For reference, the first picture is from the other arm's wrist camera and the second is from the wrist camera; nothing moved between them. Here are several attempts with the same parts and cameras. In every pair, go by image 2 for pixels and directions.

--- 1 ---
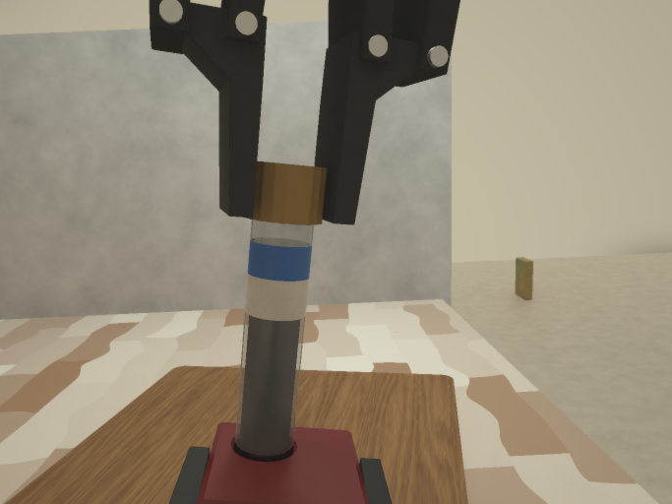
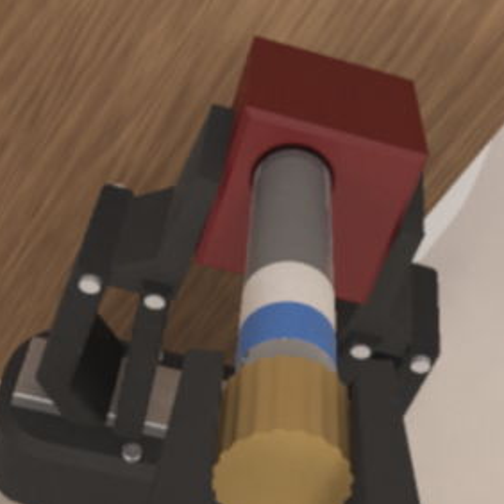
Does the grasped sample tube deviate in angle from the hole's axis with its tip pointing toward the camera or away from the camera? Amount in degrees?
0 deg

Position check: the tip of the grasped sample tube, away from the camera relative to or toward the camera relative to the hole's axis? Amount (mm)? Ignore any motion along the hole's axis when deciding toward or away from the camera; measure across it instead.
0.0 mm

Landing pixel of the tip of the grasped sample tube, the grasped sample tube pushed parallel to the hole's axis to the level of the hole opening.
x=292, y=179

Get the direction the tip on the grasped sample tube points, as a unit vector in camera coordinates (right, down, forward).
[-0.02, -0.42, 0.91]

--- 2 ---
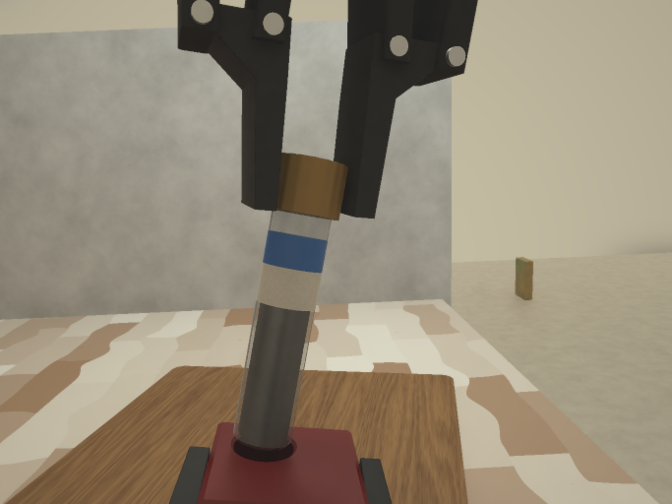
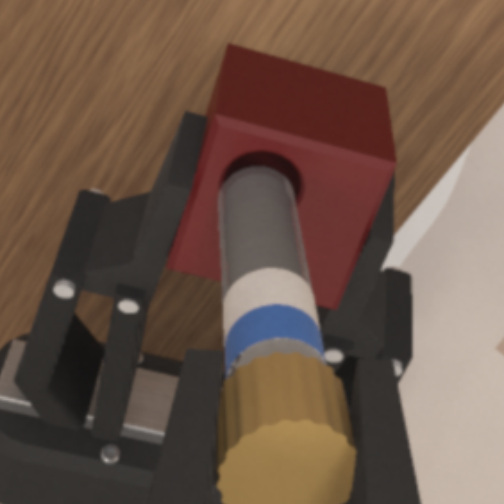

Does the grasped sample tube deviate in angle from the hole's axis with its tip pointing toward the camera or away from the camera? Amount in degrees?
Away, 4 deg

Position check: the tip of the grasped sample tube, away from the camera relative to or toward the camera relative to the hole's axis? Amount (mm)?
Away, 1.3 mm

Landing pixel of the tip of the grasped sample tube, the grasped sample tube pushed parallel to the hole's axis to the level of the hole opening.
x=256, y=191

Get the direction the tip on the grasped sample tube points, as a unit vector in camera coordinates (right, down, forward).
[-0.13, -0.35, 0.93]

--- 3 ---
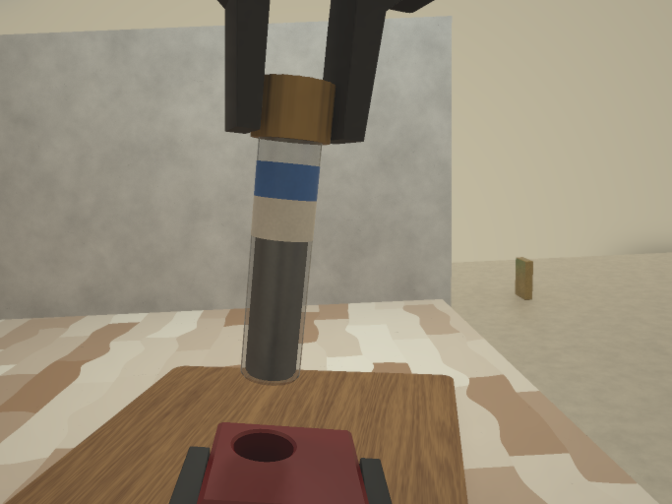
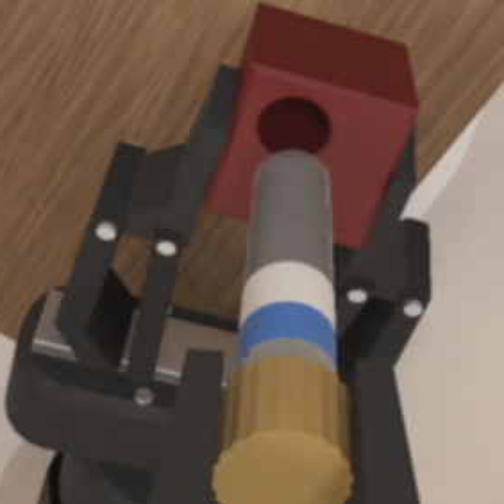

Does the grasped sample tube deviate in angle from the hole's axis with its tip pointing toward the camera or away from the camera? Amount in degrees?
0 deg

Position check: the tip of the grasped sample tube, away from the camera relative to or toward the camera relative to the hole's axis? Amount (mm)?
0.0 mm

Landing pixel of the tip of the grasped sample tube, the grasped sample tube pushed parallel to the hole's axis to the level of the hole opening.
x=293, y=131

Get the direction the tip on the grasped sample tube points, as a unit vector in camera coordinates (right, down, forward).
[-0.02, -0.42, 0.91]

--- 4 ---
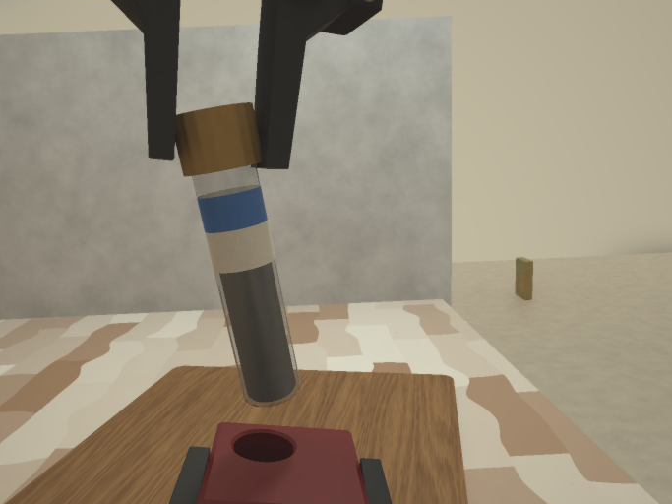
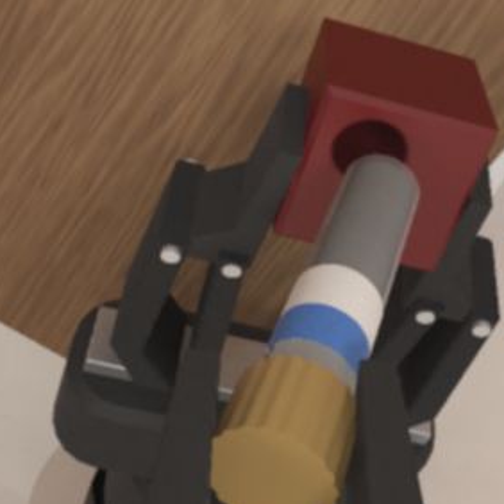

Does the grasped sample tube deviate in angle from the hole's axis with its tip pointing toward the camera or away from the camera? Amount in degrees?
Away, 3 deg

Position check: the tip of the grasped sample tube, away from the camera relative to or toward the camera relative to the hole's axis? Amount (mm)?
Toward, 1.3 mm

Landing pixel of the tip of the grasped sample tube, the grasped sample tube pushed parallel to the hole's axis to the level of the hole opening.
x=377, y=148

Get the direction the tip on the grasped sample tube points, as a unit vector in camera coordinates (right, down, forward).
[0.25, -0.41, 0.88]

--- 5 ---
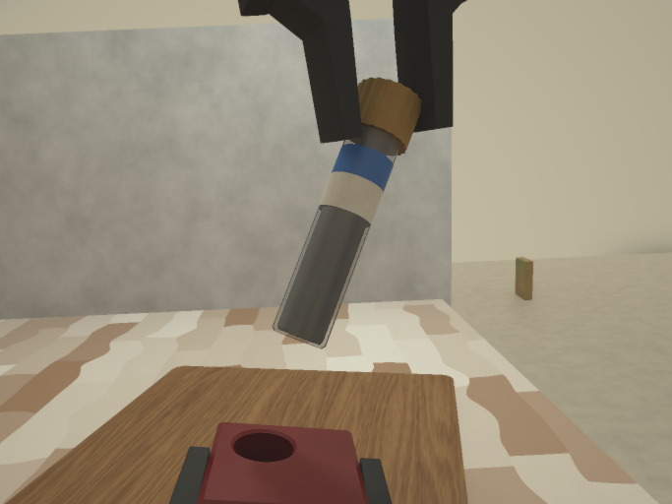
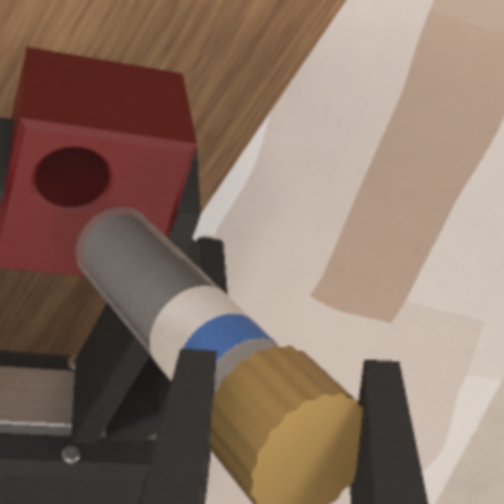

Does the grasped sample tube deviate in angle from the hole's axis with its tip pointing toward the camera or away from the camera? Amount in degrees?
Away, 12 deg

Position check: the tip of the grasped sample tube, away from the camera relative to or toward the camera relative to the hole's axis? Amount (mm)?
Toward, 4.0 mm

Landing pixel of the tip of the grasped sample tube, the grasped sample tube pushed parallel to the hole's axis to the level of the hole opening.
x=107, y=162

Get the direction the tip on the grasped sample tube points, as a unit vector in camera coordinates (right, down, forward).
[-0.55, -0.23, 0.80]
